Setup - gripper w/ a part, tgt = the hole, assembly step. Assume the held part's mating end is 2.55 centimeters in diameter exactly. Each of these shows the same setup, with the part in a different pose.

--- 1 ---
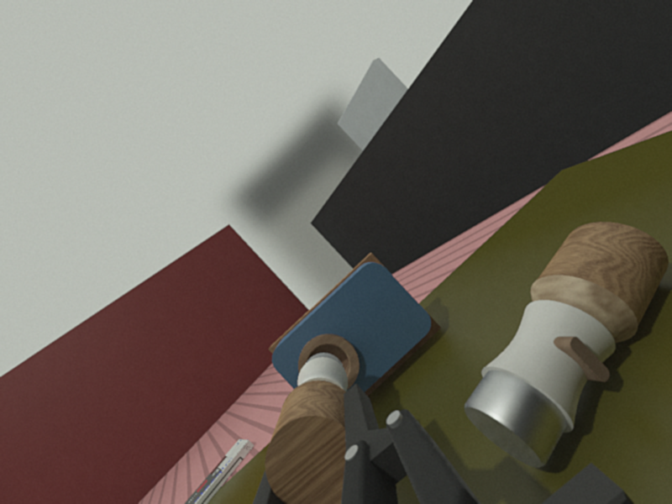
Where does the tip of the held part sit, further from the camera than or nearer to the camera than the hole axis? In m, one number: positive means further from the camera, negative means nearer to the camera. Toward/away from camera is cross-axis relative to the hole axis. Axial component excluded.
-0.0018

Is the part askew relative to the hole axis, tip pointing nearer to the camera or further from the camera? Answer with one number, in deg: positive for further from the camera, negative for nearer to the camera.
1

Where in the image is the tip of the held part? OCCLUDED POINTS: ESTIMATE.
(323, 373)

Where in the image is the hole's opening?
(328, 365)

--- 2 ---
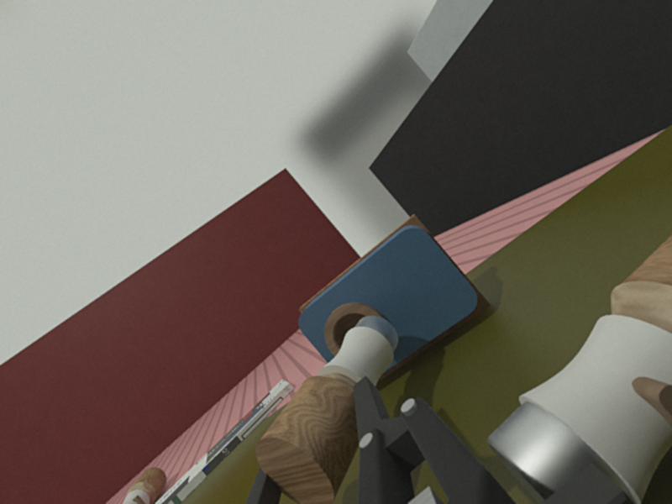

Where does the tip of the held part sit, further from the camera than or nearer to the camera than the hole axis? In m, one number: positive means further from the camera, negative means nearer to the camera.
-0.0107

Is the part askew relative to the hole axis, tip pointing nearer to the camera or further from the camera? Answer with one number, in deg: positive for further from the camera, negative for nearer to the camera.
-16

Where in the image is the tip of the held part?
(377, 333)

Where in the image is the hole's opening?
(356, 335)

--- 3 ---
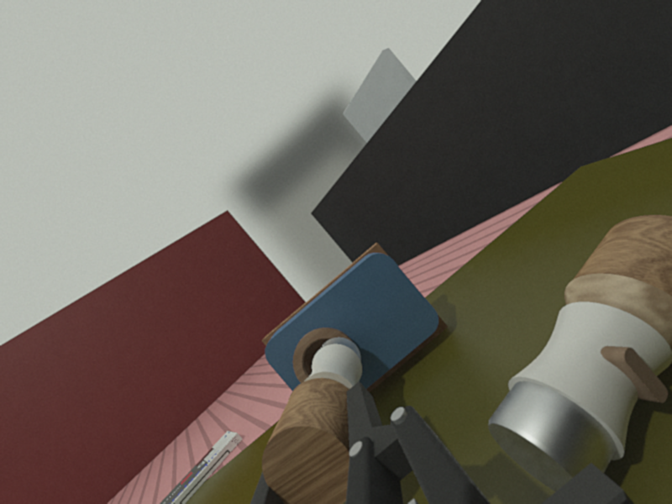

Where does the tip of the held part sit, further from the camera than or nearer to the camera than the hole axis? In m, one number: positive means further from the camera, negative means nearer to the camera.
-0.0049

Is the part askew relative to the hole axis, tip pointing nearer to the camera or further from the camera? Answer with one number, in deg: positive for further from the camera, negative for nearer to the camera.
-7

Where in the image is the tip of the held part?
(340, 356)

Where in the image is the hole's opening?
(325, 361)
